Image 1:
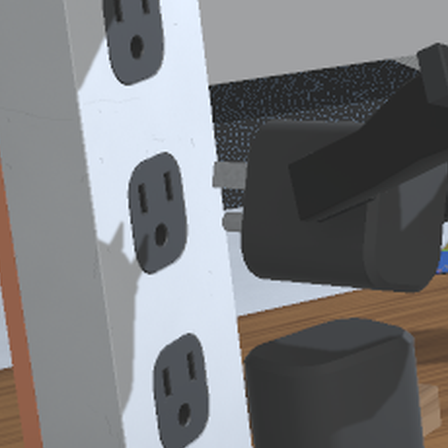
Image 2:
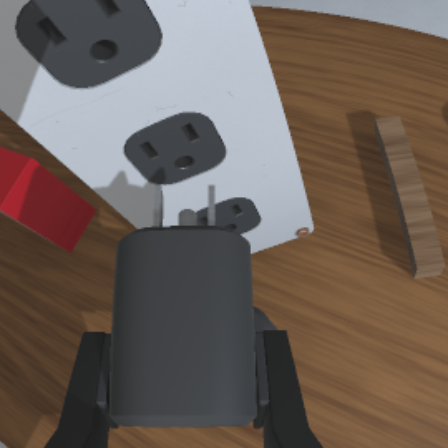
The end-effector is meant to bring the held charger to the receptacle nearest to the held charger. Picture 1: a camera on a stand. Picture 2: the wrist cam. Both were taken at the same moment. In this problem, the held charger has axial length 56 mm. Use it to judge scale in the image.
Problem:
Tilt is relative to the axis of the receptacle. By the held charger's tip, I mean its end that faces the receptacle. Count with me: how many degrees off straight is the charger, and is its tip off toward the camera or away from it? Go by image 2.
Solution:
2.6 degrees, toward the camera.
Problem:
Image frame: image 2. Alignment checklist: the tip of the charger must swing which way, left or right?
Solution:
left
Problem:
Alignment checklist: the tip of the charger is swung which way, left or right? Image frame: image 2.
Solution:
right
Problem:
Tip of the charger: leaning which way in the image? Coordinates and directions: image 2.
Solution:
Right
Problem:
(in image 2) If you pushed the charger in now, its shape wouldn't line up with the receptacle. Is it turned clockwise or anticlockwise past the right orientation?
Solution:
It's turned clockwise past it.
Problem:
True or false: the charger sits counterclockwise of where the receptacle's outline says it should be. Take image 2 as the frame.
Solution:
False.
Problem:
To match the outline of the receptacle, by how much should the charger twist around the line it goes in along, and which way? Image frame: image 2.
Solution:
Anticlockwise, 18.8°.
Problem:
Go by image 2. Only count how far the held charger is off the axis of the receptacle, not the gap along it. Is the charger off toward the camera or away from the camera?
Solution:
toward the camera
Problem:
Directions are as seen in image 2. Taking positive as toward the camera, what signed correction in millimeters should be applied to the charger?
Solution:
-3.9 mm
